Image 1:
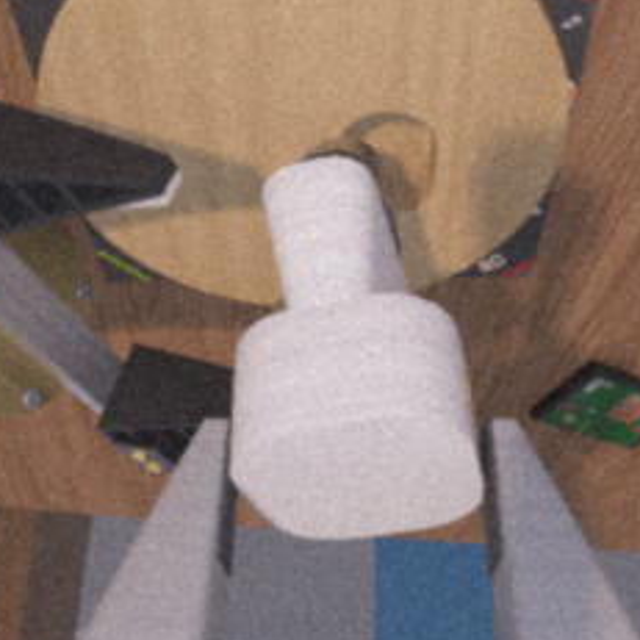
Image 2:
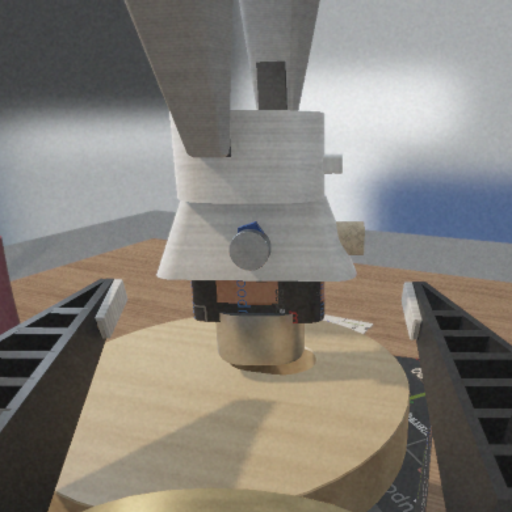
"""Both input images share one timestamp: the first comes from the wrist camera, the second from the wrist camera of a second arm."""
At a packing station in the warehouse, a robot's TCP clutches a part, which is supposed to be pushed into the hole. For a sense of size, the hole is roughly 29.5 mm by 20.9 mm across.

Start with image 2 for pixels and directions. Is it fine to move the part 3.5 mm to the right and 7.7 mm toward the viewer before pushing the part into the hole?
Not yet. That move goes the wrong way. Tilt the part's rear end 2 degrees toward the viewer, pivoting on its leading end. Twist it 14 degrees clockwise, as seen from its rear end. Move the part 3.5 mm to the right and 7.7 mm away from the viewer. Then guide it straight in.
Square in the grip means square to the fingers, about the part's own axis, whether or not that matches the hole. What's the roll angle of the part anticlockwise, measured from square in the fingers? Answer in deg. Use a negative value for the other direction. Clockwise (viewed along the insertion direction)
14
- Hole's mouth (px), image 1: x=387, y=168
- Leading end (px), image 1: x=347, y=184
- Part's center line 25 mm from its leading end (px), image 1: x=351, y=270
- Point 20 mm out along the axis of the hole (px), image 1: x=389, y=232
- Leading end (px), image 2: x=261, y=353
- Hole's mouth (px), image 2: x=272, y=357
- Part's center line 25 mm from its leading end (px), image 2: x=258, y=276
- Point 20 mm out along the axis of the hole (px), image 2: x=269, y=301
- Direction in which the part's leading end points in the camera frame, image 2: [0.00, 0.94, 0.33]
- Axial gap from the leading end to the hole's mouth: 5.6 mm
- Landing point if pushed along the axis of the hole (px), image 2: x=262, y=368
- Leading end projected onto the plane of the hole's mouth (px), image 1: x=347, y=168
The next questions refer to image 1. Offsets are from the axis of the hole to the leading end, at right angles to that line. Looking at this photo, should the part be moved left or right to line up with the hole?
It should be moved right.
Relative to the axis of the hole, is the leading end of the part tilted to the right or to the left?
Left
